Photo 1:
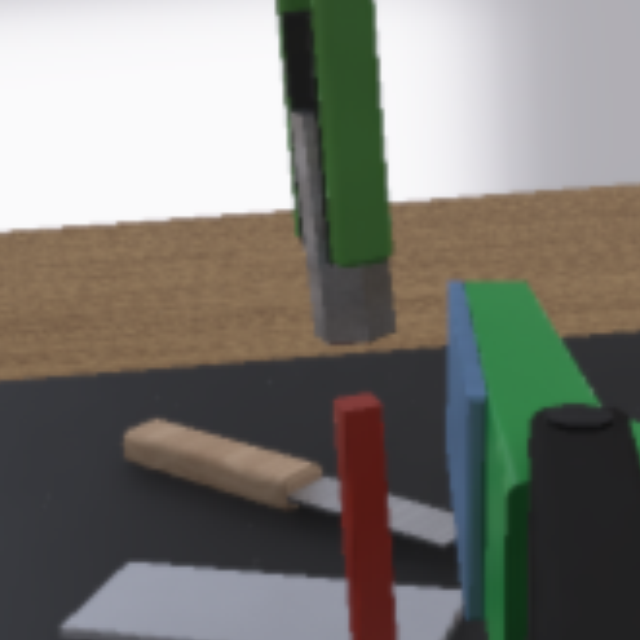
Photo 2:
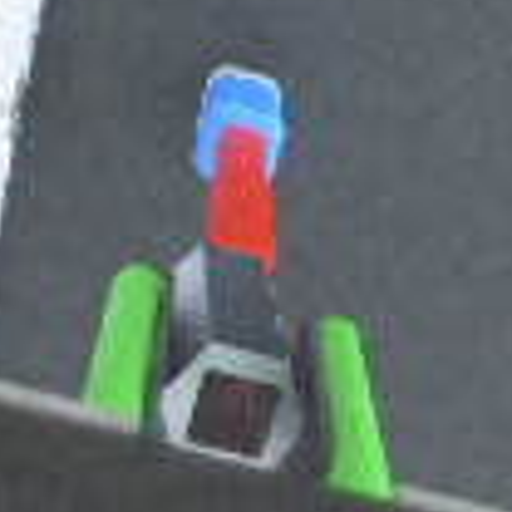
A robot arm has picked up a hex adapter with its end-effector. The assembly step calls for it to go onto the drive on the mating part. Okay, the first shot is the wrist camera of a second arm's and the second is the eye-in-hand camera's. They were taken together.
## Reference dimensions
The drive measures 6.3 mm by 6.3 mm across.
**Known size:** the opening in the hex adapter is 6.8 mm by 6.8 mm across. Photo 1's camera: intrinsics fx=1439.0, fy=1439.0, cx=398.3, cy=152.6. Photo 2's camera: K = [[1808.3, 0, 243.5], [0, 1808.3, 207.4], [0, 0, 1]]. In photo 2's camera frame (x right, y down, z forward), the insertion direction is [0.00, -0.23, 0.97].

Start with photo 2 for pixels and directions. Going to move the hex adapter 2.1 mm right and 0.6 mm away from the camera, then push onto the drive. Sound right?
Not yet. Swing the hex adapter's back end 3° left, pivoting on its leading end. Then make that move, and slide it straight on.

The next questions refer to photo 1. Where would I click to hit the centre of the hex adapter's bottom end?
(355, 334)

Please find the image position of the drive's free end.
(357, 402)

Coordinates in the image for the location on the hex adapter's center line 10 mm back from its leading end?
(348, 271)

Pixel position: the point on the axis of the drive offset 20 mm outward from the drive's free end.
(348, 279)

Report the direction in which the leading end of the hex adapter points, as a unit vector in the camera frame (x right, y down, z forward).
[0.10, 0.98, 0.14]

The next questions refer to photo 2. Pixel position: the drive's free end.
(238, 276)

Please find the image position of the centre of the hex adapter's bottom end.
(218, 300)

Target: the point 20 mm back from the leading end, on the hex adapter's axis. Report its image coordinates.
(225, 359)

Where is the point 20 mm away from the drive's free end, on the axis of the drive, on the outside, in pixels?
(237, 331)

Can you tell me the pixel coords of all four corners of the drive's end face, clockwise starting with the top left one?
(218, 241), (274, 257), (257, 311), (201, 295)

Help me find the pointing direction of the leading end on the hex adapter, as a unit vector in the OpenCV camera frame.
[-0.05, -0.22, 0.97]

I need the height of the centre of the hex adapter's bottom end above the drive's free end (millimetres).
11.7 mm

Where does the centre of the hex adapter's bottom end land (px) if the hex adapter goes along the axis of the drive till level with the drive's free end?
(219, 270)

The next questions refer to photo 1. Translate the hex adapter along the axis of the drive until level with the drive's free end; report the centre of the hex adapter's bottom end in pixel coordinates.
(360, 406)
